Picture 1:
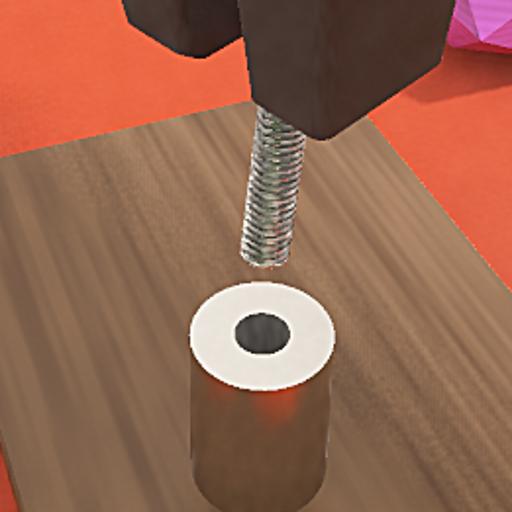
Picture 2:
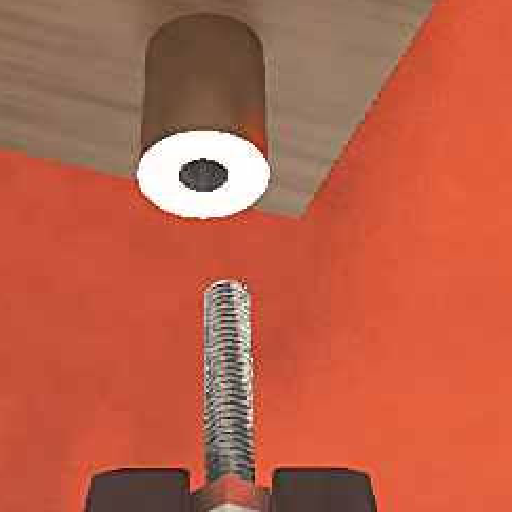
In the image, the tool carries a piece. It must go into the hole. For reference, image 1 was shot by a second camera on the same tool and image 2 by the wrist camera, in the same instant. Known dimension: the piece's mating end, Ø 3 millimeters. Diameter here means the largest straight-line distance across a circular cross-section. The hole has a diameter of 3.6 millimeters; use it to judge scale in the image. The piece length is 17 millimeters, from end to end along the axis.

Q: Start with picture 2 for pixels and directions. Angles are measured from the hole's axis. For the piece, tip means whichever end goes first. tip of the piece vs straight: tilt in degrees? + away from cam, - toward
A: +6.5°

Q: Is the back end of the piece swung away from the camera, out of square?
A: No

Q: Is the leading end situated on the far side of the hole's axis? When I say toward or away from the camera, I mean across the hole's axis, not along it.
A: Yes

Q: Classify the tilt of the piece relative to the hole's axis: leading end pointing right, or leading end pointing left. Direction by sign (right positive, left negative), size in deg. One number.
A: -0.6

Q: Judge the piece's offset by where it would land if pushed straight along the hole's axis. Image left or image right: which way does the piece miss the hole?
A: Image right

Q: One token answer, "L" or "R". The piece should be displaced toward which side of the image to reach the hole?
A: L
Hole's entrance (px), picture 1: (262,333)
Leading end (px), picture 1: (264,253)
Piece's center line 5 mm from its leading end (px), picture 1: (273,183)
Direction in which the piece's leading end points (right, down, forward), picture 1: [-0.11, 0.91, 0.40]
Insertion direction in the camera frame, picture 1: [-0.02, 0.89, 0.46]
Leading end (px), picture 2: (226,294)
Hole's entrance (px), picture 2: (203,175)
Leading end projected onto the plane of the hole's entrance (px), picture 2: (226,190)
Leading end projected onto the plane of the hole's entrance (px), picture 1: (261,361)
